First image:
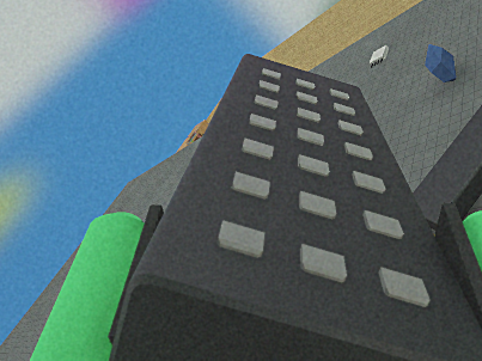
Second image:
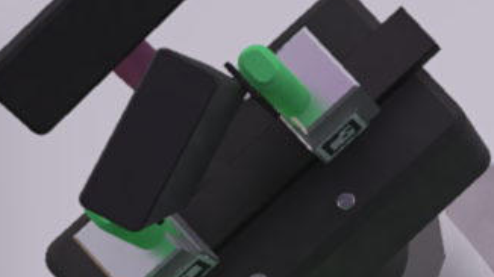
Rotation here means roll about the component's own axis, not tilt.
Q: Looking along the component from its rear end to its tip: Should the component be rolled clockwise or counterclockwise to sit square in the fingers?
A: counterclockwise
